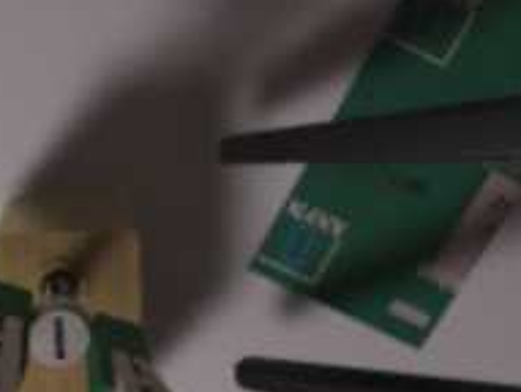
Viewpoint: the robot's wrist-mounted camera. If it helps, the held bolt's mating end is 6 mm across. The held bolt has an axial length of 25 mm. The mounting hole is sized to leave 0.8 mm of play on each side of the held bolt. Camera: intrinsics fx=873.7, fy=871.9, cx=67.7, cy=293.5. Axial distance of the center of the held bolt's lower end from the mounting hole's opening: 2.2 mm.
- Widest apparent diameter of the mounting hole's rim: 38 px
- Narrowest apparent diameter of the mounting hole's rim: 36 px
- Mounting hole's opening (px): (60, 287)
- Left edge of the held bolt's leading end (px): (44, 291)
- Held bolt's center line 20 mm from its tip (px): (59, 328)
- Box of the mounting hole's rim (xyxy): [41, 269, 79, 305]
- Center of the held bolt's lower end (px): (59, 291)
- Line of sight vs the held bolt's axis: 19 degrees
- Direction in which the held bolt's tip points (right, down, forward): [-0.01, -0.32, 0.95]
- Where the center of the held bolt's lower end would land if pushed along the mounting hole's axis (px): (59, 288)
